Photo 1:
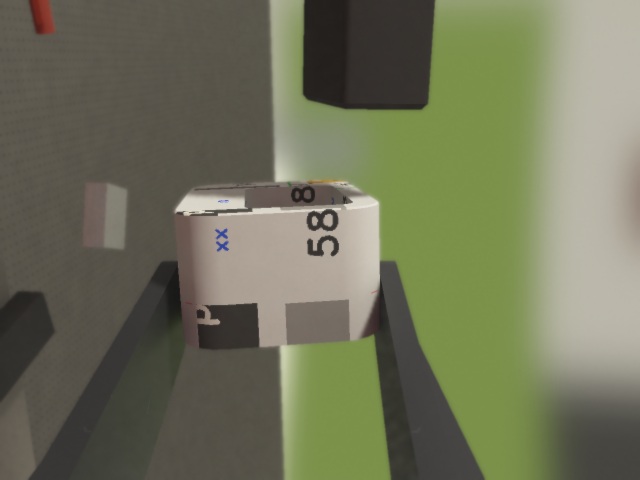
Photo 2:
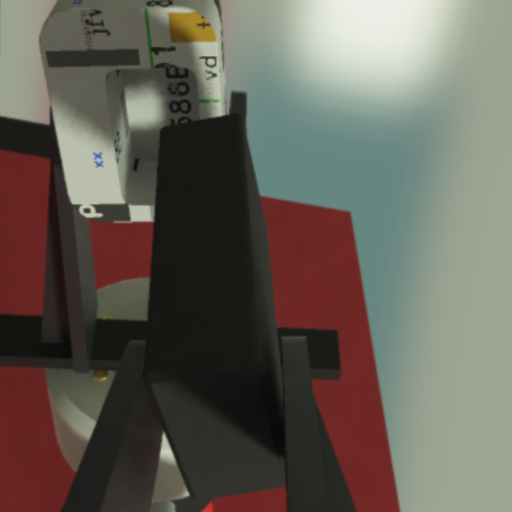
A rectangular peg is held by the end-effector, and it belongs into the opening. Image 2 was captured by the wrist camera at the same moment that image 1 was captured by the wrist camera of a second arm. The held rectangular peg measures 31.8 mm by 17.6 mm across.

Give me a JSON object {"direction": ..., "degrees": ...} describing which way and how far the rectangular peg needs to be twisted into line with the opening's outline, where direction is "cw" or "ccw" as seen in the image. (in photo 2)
{"direction": "cw", "degrees": 9}

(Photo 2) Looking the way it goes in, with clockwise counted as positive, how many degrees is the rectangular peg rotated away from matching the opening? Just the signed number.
-9

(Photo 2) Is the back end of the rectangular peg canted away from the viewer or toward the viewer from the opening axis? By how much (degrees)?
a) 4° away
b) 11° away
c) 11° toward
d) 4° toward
a

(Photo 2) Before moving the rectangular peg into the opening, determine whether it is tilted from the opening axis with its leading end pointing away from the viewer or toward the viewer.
Toward

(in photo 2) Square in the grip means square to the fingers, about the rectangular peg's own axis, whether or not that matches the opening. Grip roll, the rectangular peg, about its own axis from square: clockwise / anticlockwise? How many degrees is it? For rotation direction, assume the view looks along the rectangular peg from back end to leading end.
8° anticlockwise

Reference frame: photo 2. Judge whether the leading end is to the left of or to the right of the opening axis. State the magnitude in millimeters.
14.3 mm right

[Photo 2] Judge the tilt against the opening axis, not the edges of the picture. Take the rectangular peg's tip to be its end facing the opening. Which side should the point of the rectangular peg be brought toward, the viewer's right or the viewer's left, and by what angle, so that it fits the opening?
The viewer's right, 4°

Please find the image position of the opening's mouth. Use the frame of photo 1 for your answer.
(293, 195)

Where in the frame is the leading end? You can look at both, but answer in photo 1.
(359, 104)

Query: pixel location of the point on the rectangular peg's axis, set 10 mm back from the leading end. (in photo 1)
(361, 54)

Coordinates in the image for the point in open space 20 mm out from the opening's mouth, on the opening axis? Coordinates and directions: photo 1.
(289, 99)

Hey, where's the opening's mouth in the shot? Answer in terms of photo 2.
(157, 140)

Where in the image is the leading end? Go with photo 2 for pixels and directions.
(216, 180)

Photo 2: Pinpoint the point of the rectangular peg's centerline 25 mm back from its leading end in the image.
(217, 250)

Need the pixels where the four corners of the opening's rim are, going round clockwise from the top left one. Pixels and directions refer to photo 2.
(102, 69), (196, 67), (206, 204), (122, 206)

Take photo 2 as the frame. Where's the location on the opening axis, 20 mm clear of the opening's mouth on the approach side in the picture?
(149, 181)

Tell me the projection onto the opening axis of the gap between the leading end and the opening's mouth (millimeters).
18.5

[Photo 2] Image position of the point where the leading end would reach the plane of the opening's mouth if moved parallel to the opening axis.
(218, 142)

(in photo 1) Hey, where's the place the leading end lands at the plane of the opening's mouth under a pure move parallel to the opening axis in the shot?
(361, 192)
